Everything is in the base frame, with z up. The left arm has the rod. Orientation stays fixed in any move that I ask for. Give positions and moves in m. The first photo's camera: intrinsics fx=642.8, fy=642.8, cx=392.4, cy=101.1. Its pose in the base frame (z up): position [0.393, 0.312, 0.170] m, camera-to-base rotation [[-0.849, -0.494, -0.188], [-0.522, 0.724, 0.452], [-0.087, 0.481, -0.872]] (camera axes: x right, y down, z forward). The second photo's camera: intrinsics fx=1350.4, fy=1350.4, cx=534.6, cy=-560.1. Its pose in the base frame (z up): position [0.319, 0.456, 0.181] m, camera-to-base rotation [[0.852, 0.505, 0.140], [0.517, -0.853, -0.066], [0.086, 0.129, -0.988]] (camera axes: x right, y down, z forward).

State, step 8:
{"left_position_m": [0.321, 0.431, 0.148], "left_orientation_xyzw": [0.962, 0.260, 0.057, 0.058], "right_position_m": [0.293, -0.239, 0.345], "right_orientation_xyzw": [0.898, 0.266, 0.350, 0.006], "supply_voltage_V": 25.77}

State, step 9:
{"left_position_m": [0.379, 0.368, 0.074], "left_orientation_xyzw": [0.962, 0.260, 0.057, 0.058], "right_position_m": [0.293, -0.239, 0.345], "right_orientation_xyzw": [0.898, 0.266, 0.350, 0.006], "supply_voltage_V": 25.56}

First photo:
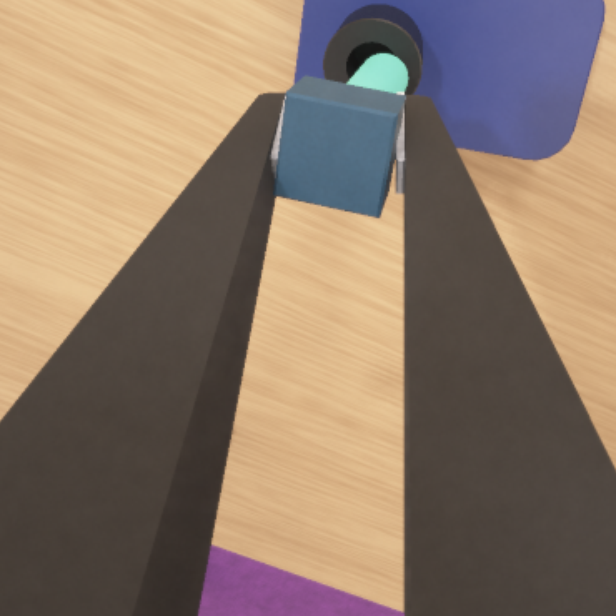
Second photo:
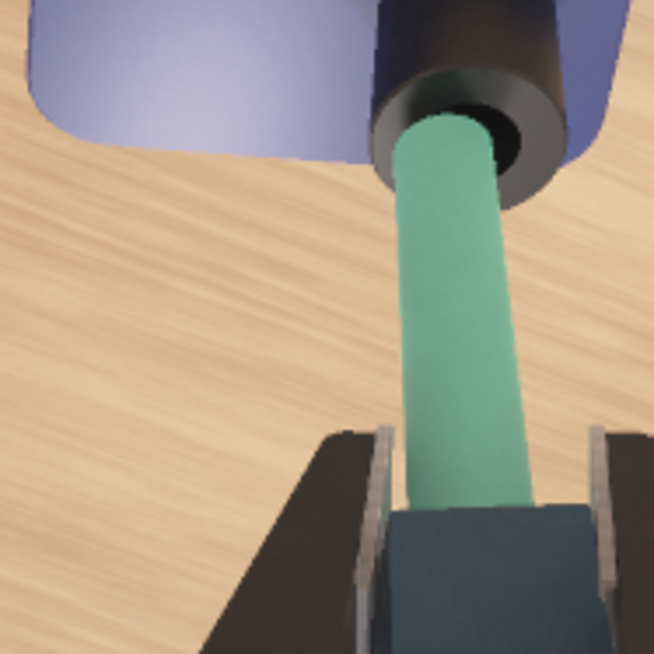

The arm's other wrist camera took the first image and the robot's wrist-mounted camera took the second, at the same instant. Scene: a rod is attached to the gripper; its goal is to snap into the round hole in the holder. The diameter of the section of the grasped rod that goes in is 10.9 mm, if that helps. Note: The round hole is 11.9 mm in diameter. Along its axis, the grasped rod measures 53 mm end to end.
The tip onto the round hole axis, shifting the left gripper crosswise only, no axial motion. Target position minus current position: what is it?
[0.003, 0.000, 0.000]
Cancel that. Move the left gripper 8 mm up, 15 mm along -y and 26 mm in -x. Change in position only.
[-0.026, -0.015, 0.008]
